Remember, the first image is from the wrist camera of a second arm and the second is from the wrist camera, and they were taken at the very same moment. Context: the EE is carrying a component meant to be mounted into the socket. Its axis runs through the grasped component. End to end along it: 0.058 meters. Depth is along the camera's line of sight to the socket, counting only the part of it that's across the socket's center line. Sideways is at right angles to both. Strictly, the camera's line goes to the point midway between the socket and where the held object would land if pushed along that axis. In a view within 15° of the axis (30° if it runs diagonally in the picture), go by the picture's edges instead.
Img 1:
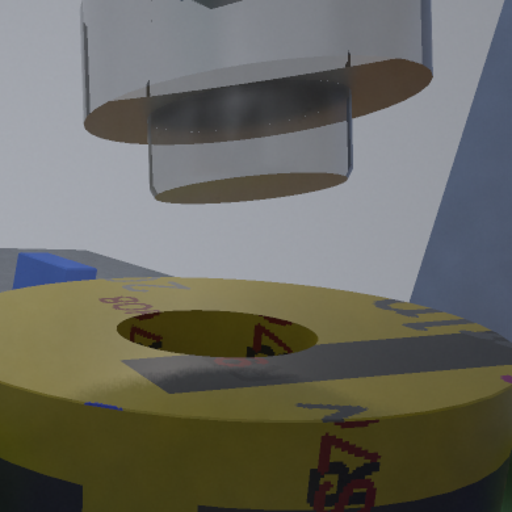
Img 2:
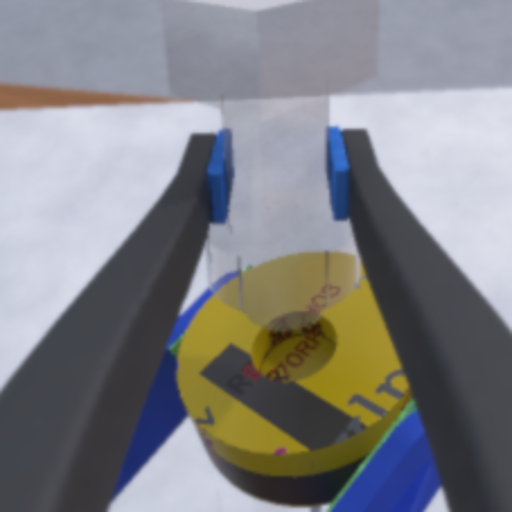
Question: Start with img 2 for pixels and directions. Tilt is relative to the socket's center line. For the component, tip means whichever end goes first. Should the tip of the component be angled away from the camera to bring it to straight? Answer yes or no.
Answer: yes
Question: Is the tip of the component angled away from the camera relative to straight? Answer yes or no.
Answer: no
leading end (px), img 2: [284, 303]
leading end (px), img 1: [246, 189]
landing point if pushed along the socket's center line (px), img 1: [235, 331]
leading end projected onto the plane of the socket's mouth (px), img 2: [299, 350]
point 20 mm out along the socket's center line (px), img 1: [229, 107]
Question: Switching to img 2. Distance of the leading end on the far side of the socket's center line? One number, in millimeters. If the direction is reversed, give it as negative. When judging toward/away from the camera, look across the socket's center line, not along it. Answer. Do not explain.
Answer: -1.9
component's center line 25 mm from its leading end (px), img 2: [280, 181]
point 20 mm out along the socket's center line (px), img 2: [270, 270]
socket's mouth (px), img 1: [213, 331]
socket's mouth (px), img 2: [294, 344]
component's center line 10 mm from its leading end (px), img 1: [243, 76]
